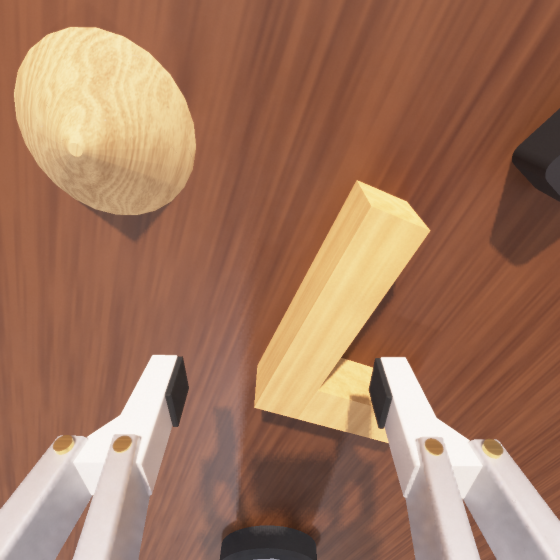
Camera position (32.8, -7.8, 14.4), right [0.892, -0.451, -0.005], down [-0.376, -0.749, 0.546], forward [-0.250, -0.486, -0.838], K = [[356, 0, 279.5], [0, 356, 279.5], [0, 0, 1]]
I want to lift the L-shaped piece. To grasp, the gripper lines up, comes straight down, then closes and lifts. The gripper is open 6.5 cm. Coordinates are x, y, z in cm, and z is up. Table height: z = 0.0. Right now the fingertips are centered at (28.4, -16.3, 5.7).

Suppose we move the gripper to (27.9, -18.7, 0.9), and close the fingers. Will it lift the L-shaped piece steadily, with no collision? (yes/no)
yes

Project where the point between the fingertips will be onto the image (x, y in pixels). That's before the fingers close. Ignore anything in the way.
(291, 332)
